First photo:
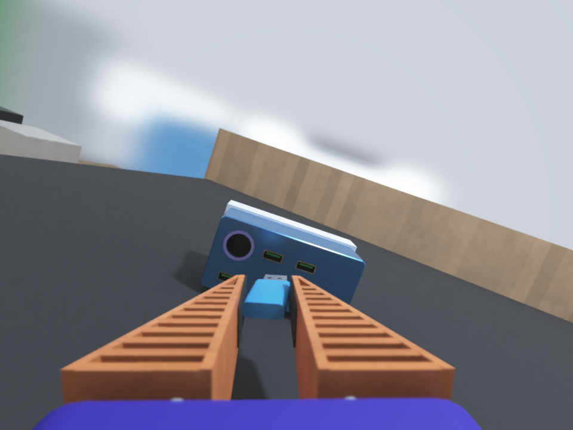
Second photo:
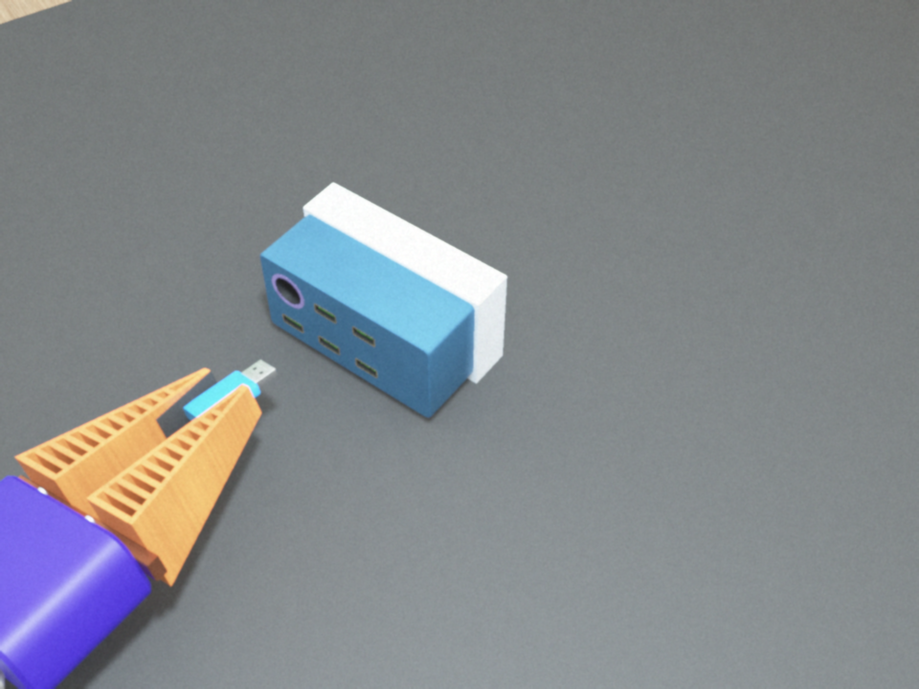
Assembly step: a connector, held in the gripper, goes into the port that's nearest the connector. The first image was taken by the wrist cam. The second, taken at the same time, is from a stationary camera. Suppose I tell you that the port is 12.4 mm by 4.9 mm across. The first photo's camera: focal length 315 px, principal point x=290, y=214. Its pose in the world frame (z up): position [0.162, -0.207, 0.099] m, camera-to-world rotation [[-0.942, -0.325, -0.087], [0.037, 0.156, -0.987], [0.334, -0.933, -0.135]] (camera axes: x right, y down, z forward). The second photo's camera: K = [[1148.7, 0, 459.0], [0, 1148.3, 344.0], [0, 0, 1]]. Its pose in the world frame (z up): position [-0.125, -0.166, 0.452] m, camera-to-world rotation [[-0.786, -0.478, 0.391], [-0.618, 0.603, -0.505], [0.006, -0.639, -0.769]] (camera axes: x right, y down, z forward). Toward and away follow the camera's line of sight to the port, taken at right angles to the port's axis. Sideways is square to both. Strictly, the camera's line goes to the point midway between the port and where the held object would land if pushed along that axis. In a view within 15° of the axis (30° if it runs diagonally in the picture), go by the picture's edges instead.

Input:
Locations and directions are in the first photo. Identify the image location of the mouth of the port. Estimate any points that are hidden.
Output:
x=272, y=256

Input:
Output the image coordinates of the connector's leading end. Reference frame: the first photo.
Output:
x=276, y=278

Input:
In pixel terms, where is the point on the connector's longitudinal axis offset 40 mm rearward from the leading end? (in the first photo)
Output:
x=263, y=309

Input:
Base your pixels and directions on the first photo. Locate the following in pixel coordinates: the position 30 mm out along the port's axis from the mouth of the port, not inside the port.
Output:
x=272, y=272

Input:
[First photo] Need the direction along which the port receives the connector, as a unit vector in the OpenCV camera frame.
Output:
[-0.06, -0.16, 0.98]

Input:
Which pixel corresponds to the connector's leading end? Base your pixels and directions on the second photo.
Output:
x=269, y=367

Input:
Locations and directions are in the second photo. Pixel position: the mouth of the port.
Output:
x=325, y=313

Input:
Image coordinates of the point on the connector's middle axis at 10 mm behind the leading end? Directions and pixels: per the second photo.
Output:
x=252, y=379

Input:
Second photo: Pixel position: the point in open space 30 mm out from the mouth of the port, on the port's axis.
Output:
x=282, y=352

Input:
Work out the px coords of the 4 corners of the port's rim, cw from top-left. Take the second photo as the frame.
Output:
x=314, y=304, x=334, y=316, x=335, y=322, x=315, y=311

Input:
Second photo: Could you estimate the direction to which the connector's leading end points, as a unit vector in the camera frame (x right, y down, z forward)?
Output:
[0.71, -0.54, 0.45]

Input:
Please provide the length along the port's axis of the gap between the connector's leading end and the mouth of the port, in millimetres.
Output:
40.5 mm

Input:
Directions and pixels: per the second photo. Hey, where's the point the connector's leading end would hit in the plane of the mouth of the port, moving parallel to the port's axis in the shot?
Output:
x=327, y=314

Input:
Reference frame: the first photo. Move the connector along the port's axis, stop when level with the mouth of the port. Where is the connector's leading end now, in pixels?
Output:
x=275, y=256

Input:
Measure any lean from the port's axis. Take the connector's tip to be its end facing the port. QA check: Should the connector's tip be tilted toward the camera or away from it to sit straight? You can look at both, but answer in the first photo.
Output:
The tip should be tilted 3° toward the camera.

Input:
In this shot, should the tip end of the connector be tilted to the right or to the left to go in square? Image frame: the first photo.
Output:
It should be tilted to the left.

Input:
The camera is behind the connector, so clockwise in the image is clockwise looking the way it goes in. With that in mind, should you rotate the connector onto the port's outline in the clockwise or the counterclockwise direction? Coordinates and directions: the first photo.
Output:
Rotate it in the clockwise direction.
